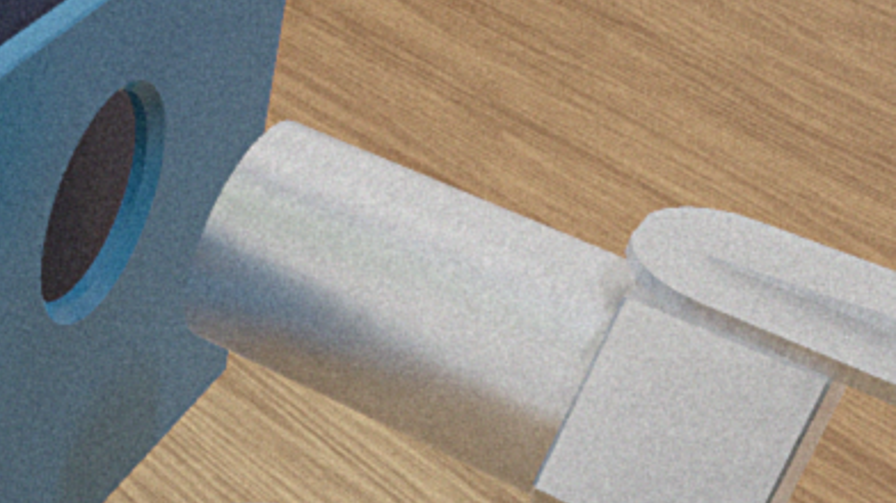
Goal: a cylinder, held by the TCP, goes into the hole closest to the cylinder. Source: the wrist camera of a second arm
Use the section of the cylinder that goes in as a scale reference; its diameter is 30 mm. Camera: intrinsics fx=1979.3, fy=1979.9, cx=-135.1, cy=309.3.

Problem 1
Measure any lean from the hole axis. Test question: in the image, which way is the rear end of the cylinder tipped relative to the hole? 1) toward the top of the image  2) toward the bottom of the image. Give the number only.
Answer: 2
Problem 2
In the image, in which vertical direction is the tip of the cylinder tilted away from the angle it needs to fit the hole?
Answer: Up
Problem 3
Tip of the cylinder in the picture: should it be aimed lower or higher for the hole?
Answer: lower
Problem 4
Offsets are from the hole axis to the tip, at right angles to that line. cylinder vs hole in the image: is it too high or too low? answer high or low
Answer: high
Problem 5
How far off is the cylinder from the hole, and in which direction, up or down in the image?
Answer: 2.9 mm up
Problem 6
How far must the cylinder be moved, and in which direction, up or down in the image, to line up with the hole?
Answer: 2.9 mm down
